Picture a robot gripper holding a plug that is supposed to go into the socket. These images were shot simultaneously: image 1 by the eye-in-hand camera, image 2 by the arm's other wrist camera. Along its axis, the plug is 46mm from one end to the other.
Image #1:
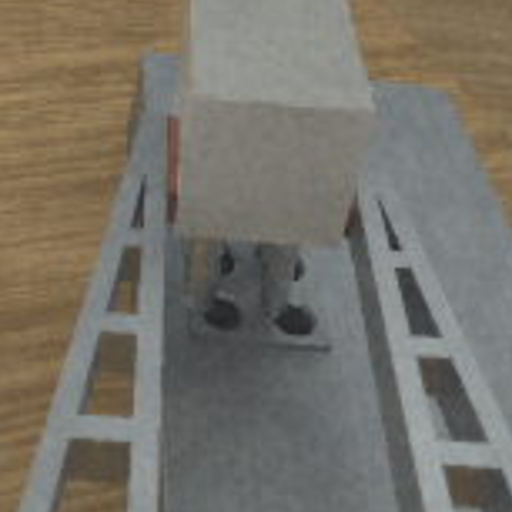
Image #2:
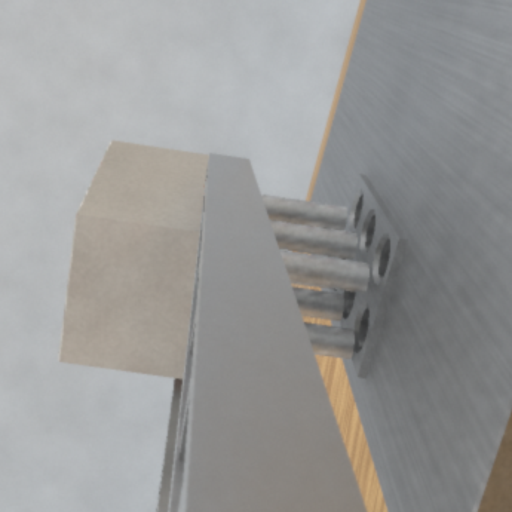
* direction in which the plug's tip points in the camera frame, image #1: [-0.10, 0.82, 0.57]

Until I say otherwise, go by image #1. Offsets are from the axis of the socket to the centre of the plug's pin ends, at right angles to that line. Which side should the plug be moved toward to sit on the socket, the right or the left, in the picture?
right

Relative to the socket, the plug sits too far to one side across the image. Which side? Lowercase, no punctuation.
left
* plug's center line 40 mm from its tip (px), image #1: (268, 65)
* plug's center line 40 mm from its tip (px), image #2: (122, 244)
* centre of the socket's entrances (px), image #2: (358, 264)
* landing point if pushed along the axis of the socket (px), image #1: (232, 255)
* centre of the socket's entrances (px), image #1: (250, 261)
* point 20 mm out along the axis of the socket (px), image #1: (278, 176)
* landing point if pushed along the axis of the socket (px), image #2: (352, 278)

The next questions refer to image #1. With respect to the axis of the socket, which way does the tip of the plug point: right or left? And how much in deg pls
right, 5 degrees

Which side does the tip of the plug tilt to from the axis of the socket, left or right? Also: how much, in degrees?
right, 5 degrees
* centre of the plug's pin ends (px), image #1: (233, 252)
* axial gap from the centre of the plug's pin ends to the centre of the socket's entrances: 1 mm

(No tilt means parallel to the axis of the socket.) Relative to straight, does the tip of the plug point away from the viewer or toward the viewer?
away
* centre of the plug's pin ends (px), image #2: (347, 277)
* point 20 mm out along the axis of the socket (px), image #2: (247, 238)

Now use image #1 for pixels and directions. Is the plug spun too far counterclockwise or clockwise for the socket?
Clockwise

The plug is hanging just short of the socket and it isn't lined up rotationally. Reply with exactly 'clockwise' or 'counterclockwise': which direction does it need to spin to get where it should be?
counterclockwise
